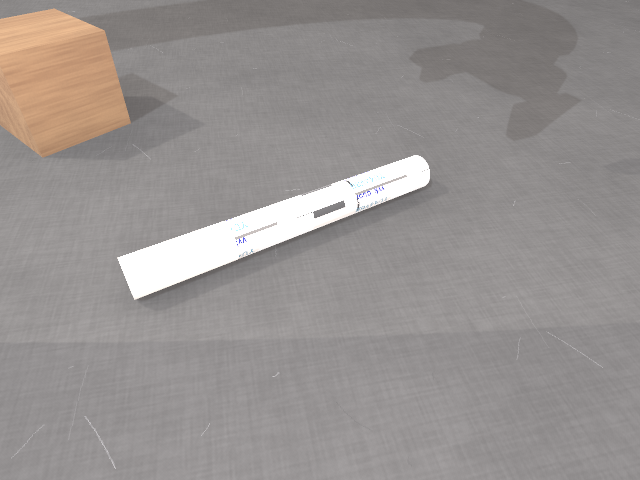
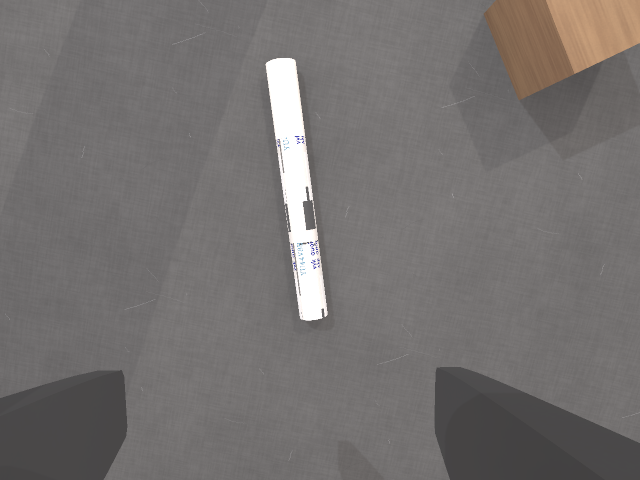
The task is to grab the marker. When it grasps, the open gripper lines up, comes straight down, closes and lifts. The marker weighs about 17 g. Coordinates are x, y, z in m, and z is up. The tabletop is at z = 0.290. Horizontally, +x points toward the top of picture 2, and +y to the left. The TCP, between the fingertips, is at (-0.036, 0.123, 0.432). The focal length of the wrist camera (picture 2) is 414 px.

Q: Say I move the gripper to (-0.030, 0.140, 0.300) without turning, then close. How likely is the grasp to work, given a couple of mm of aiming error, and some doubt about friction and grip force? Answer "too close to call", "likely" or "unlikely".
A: too close to call

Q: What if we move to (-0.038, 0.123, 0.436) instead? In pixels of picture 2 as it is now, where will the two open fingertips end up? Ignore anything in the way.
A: (118, 416) and (439, 413)

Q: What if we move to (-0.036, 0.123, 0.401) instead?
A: (170, 354) and (408, 352)

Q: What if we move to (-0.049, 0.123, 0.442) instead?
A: (108, 477) and (445, 474)

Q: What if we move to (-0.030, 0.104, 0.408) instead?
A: (225, 342) and (477, 339)

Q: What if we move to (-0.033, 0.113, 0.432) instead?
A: (164, 389) and (474, 386)

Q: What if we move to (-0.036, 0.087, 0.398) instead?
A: (284, 350) and (516, 348)

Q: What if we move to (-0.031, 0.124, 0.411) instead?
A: (153, 349) and (411, 347)
